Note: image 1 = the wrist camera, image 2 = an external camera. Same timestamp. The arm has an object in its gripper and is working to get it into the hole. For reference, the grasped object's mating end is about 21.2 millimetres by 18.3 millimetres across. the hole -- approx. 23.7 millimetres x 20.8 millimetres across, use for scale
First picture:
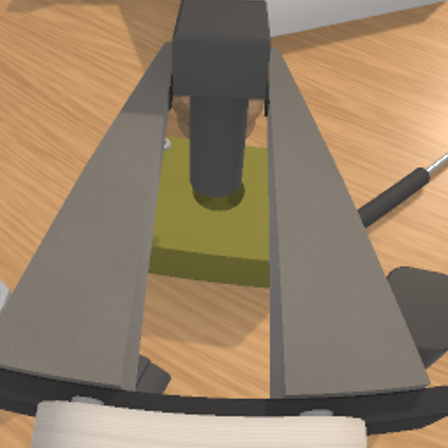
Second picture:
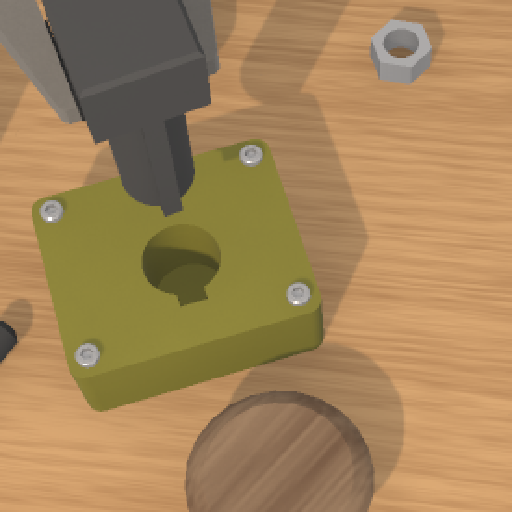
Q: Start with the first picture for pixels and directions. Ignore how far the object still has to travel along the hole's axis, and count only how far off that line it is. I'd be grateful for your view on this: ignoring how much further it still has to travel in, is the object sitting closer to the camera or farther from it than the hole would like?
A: closer
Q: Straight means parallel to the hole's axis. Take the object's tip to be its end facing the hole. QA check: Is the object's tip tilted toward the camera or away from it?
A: The tip is tilted 6.6° toward the camera.
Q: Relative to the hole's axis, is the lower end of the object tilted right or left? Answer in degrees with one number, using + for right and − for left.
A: 0.5
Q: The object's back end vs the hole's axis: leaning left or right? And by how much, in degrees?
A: left, 0.5°
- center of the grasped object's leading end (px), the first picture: (215, 178)
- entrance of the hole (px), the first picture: (218, 189)
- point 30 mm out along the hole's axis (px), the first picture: (221, 139)
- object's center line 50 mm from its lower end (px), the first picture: (221, 55)
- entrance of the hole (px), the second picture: (181, 259)
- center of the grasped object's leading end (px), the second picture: (157, 172)
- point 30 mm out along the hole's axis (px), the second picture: (163, 197)
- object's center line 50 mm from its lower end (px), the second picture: (129, 58)
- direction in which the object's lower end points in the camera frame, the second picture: [0.00, 0.29, 0.96]
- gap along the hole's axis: 23 mm
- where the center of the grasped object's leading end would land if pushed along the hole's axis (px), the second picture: (171, 220)
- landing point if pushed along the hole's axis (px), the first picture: (213, 214)
